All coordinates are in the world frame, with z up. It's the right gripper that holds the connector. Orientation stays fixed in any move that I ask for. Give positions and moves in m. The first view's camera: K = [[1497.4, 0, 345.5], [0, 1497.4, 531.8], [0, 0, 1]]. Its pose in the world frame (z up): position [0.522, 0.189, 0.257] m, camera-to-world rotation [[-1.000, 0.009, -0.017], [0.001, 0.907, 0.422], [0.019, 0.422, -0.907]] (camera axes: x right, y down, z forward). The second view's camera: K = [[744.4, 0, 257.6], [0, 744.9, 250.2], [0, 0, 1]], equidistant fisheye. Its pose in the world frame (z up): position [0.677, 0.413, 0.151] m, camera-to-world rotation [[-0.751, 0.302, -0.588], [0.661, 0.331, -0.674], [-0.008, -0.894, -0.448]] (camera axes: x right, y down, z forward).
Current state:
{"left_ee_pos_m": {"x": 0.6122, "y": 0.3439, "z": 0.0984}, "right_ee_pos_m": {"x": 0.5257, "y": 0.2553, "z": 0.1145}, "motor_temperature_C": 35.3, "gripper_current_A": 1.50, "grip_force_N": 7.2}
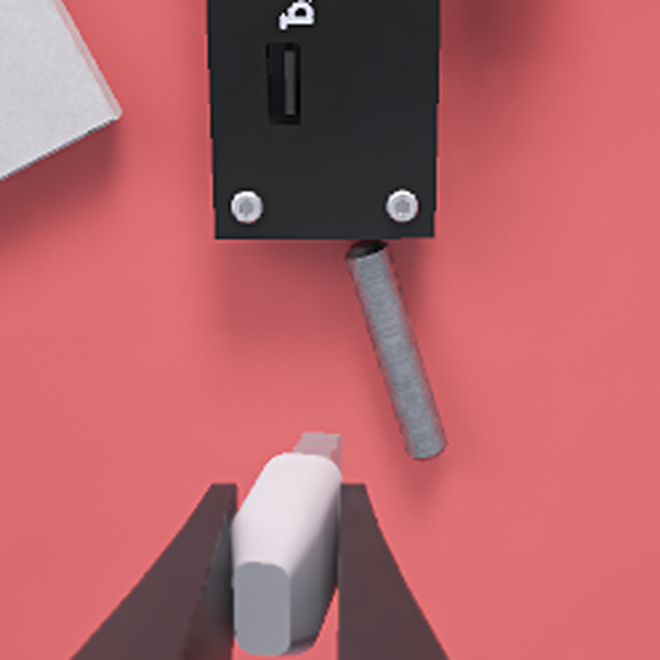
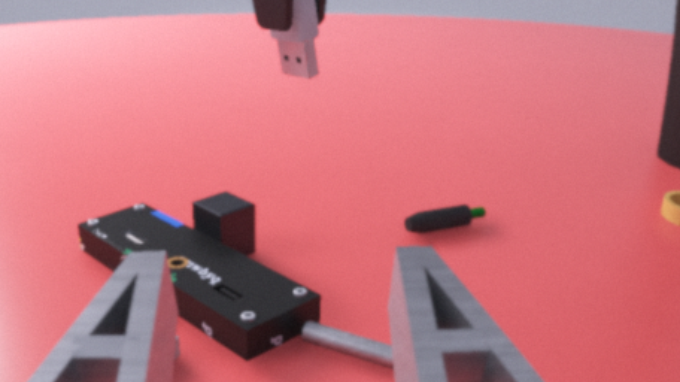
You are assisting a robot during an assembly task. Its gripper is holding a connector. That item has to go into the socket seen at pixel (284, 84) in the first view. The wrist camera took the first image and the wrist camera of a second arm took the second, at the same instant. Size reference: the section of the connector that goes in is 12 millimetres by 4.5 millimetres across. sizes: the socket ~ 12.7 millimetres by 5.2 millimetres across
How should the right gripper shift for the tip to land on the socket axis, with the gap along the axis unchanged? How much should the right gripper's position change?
{"x": 0.0055, "y": -0.0314, "z": 0.0000}
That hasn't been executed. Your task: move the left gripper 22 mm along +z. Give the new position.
{"x": 0.6122, "y": 0.3439, "z": 0.1204}
